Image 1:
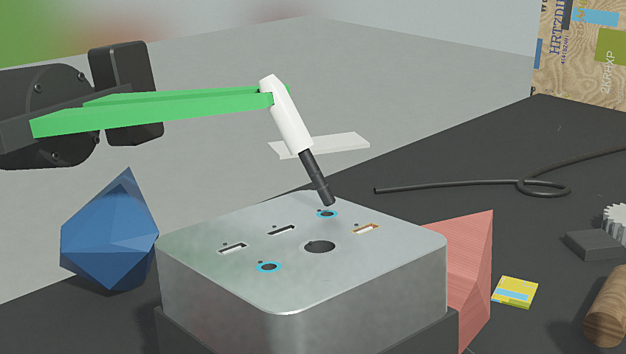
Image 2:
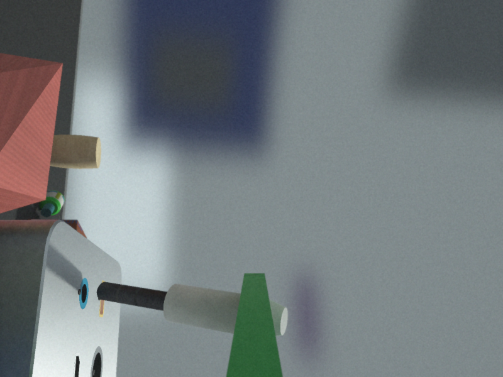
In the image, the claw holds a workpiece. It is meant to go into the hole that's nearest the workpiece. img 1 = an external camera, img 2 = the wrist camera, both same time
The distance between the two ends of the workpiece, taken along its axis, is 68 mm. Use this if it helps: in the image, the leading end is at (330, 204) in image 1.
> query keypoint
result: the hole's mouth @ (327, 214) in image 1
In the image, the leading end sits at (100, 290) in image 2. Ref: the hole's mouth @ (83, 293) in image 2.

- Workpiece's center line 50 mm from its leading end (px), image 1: (283, 112)
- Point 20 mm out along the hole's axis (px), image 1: (325, 175)
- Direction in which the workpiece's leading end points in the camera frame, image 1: [0.46, 0.88, 0.10]
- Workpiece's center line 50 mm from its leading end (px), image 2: (228, 311)
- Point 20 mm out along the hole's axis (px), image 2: (142, 291)
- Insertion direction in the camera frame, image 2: [-0.99, 0.00, -0.11]
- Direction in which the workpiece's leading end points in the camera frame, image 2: [-0.94, -0.05, 0.34]
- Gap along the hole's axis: 5 mm
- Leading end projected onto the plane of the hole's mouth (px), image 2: (85, 290)
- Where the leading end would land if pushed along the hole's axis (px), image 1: (331, 214)
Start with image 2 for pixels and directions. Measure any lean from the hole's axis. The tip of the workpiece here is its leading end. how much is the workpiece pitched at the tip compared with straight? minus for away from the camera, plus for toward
-25.1°
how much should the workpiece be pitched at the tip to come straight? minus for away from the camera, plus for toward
+25.1°
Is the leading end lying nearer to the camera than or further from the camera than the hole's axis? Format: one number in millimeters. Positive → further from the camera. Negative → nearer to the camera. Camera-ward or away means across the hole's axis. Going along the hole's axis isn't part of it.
2
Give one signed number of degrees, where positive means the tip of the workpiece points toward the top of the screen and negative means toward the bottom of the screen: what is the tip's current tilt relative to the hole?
9.0
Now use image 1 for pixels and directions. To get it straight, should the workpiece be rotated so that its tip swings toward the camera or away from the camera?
Away from the camera
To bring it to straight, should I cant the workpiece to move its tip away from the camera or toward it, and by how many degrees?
Tip away from the camera, 11.7°
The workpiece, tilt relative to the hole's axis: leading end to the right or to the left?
Right
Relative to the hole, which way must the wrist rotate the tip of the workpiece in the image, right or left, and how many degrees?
Left, 24.0 degrees
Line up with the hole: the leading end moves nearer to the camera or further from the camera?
Further
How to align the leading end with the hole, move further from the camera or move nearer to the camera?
Further
